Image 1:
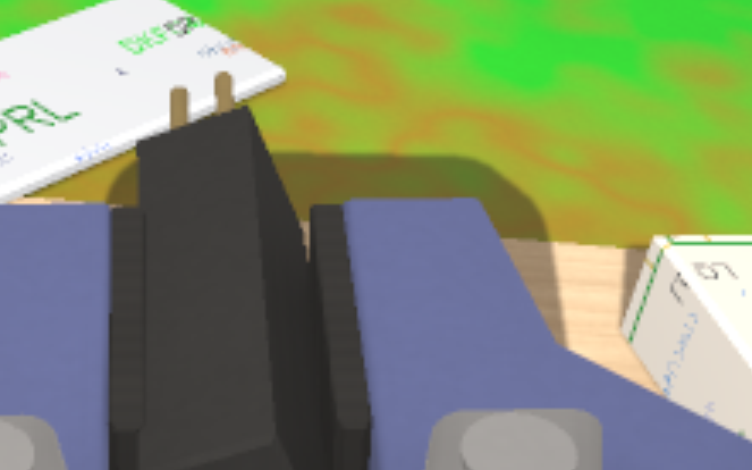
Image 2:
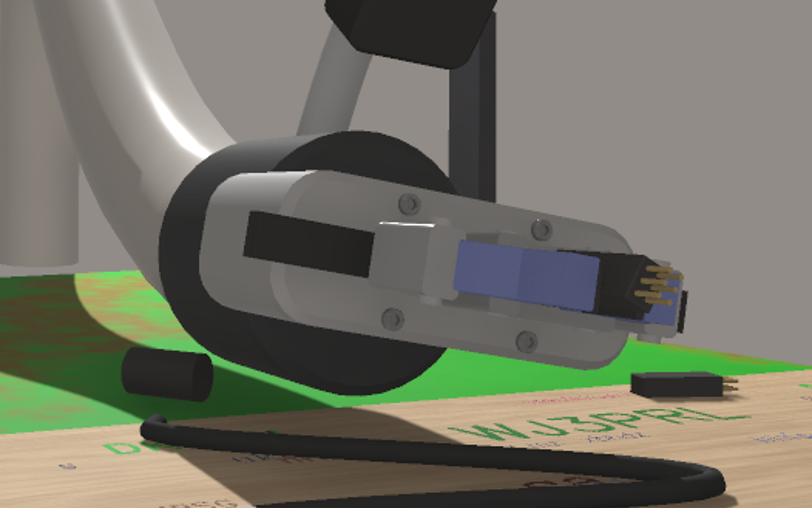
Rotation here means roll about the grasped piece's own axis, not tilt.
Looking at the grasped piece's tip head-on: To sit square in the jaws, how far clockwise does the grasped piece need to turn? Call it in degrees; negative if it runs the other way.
-21

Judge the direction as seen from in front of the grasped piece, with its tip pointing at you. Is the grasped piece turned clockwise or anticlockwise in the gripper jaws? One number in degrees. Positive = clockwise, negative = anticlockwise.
21

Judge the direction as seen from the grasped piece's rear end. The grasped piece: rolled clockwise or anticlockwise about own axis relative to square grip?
Anticlockwise
